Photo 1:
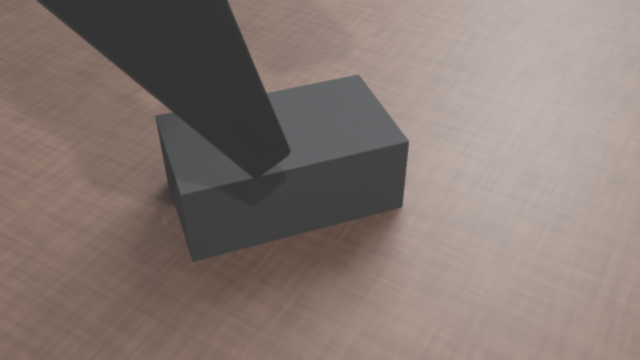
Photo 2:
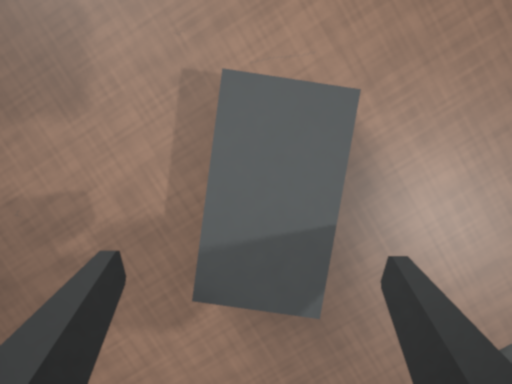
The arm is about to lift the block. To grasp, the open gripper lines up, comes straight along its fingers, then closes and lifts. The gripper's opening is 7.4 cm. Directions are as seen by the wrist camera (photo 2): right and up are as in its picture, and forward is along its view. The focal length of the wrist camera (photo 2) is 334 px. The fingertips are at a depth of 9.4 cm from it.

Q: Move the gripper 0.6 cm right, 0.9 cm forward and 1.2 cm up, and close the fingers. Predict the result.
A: The fingers miss it, and close on air.
